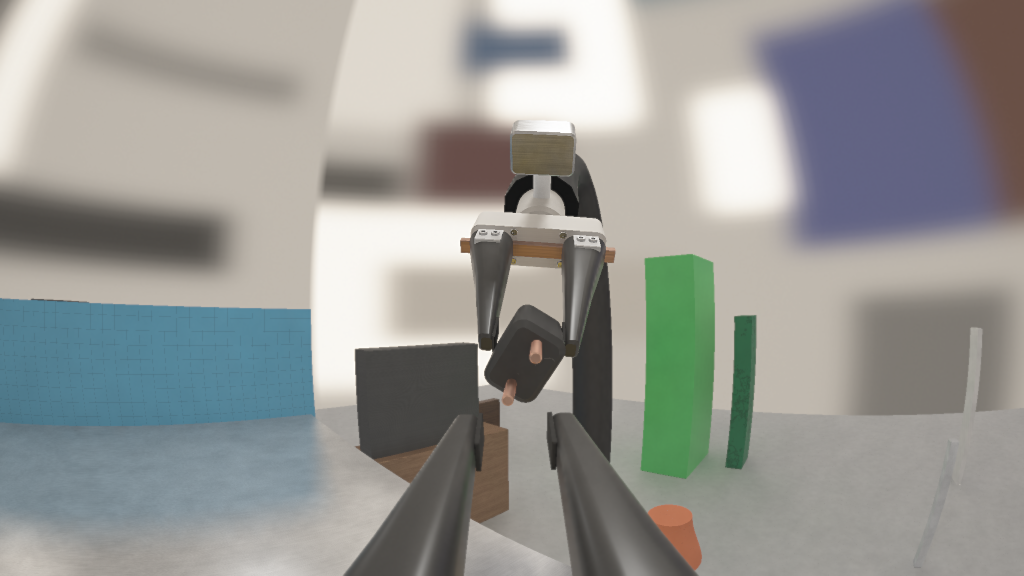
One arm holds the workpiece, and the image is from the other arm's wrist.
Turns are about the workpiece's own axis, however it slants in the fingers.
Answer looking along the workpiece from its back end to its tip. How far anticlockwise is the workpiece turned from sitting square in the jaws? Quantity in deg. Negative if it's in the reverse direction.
+27
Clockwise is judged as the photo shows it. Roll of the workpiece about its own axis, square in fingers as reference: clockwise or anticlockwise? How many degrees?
27° clockwise
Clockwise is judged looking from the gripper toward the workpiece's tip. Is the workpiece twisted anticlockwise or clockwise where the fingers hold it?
anticlockwise
